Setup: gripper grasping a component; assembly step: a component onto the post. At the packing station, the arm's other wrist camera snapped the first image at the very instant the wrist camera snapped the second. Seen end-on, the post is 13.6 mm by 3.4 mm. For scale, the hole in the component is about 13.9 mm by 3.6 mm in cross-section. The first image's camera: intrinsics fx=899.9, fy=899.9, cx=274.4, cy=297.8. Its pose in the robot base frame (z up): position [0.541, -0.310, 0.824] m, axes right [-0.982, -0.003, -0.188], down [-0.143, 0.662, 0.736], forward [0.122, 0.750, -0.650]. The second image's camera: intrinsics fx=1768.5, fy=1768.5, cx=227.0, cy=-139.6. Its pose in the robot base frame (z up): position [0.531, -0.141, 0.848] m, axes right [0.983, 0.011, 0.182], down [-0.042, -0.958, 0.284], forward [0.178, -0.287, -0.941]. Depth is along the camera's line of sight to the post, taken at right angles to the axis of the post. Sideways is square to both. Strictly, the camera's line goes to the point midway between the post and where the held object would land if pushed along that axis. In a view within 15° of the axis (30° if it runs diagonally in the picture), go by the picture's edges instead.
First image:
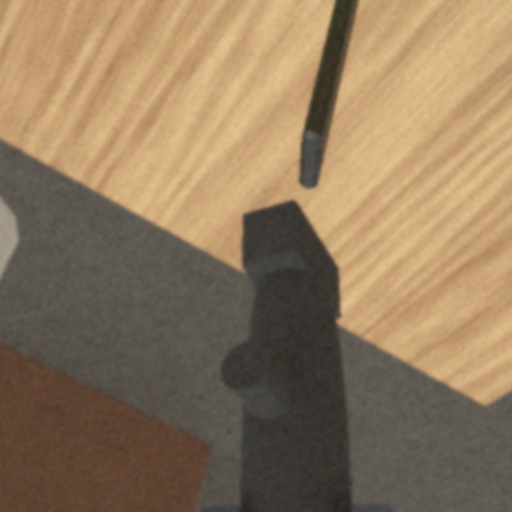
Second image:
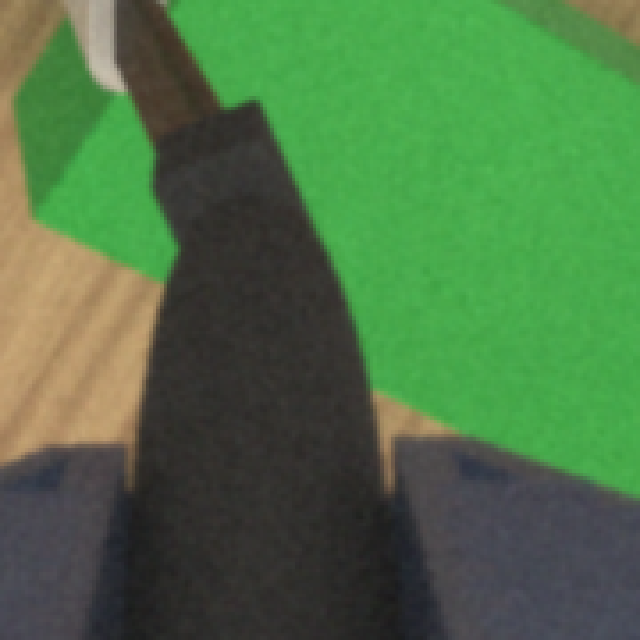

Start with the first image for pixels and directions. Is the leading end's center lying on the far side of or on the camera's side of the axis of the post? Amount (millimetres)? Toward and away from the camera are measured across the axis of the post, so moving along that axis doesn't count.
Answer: far side, 2.9 mm

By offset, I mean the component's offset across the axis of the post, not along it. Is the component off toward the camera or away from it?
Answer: away

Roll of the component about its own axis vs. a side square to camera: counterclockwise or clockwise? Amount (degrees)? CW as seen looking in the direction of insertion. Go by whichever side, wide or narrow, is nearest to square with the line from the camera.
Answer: counterclockwise, 22°

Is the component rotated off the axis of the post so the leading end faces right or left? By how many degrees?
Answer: left, 11°

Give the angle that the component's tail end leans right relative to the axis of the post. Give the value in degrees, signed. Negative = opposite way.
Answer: 11

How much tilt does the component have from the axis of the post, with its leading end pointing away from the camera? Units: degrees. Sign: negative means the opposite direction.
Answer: 2

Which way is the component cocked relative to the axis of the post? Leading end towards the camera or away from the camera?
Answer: away

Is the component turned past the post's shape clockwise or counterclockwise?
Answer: counterclockwise

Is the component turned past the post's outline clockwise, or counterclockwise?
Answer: counterclockwise
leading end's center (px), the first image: (292, 241)
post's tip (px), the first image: (309, 164)
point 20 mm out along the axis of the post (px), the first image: (286, 260)
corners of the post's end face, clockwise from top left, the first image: (305, 138), (315, 140), (312, 189), (302, 188)
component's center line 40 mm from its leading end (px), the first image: (296, 477)
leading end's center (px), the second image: (253, 222)
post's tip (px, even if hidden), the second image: (219, 194)
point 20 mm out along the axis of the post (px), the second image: (267, 287)
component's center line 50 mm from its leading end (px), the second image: (263, 591)
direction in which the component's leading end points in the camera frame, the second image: [0.00, -0.18, 0.98]
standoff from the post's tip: 14.0 mm
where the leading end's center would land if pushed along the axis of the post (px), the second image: (221, 163)
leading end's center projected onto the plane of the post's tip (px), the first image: (307, 176)
